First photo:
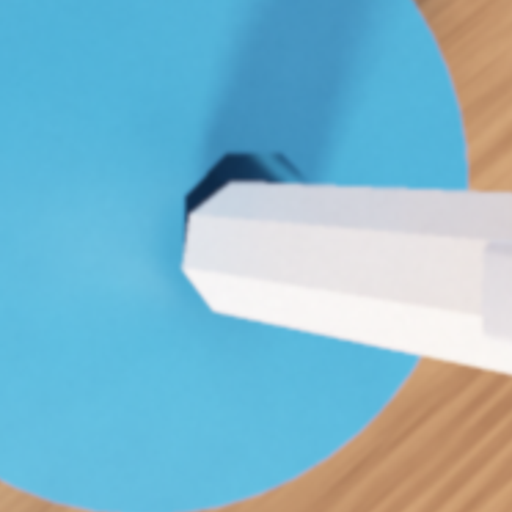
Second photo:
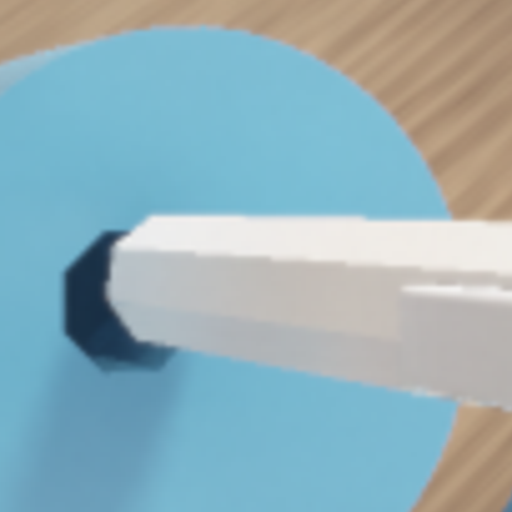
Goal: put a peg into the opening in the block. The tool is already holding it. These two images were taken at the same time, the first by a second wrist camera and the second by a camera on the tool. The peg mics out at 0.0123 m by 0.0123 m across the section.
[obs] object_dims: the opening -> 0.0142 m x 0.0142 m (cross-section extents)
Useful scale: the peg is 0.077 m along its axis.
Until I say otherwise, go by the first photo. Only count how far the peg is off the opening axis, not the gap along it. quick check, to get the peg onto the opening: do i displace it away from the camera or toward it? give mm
away from the camera, 2.1 mm
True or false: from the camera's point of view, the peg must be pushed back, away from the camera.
True
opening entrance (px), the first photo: [254, 224]
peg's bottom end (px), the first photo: [248, 249]
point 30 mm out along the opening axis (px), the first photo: [385, 236]
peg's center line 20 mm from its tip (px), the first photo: [332, 259]
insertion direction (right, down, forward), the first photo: [-0.54, -0.02, 0.84]
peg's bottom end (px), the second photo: [170, 280]
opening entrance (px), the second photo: [131, 301]
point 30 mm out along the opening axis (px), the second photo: [253, 318]
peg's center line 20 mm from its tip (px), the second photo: [252, 289]
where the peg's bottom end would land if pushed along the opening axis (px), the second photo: [154, 278]
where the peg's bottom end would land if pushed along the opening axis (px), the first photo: [231, 247]
